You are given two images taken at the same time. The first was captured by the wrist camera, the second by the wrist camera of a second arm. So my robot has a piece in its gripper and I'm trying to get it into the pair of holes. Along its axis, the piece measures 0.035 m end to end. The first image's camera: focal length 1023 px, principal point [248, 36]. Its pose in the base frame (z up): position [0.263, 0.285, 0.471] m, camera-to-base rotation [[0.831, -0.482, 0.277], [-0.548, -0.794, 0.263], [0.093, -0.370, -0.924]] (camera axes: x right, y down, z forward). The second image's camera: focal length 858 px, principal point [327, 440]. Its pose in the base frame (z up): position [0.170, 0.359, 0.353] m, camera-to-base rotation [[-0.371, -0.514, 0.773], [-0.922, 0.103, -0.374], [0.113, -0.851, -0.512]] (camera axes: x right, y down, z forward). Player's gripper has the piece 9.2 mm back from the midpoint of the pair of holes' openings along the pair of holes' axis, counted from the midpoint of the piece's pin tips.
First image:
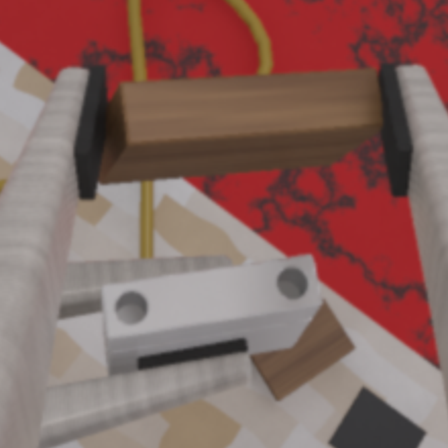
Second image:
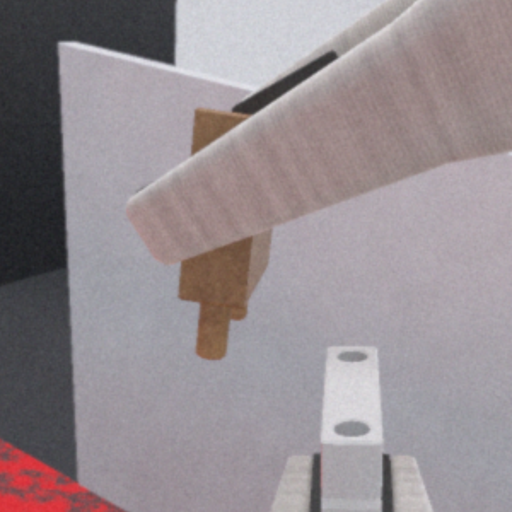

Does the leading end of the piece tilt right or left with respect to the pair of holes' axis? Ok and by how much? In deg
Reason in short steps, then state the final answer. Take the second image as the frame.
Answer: Leading end at [223, 335]
30 mm back along its center line: [243, 147]
If it were straight, that would be at [209, 148]
The difference has a component of 32.6 px right
At about 6.58 px/mm, that's 32.6 / 6.58 = 5.0 mm
Its rear end leans asin(5.0 / 30) = 10° that way, so its leading end points left
So: 10° left

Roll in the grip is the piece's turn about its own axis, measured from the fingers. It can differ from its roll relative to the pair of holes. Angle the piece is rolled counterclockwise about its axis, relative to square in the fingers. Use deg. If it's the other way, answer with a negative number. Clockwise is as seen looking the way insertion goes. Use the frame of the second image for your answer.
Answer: 8

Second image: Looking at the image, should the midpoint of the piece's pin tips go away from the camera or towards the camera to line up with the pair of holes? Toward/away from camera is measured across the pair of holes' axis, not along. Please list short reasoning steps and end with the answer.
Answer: The second image: leading end at [223, 335], pair of holes at [351, 388]
The first image: leading end at [201, 161], pair of holes at [213, 294]
Let g be the gap along the axis, d the offset away from the second image's camera, and s the offset to the right in the second image
s ≈ -21.4 mm
In the second image it looks 8.7 mm out along the axis: 0.91 g + 0.42 d + 0.03 s = 8.7
In the first image it looks -9.2 mm across the axis (right is positive): 0.85 d + 0.53 s = -9.2
Solving: g = 9.1 mm, d = 2.5 mm
So: Towards

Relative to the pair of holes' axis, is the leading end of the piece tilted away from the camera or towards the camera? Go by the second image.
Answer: Towards

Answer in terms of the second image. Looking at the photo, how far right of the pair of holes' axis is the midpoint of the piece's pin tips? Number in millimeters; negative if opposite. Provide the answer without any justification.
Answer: -21.4

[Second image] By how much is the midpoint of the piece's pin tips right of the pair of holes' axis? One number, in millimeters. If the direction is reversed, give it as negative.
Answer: -21.4
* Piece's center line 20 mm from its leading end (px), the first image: [232, 131]
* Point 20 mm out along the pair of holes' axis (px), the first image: [224, 261]
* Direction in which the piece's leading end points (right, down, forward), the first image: [-0.29, 0.36, 0.89]
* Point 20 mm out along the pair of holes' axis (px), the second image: [352, 274]
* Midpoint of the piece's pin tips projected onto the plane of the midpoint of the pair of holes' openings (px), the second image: [226, 386]
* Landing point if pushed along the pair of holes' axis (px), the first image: [198, 180]
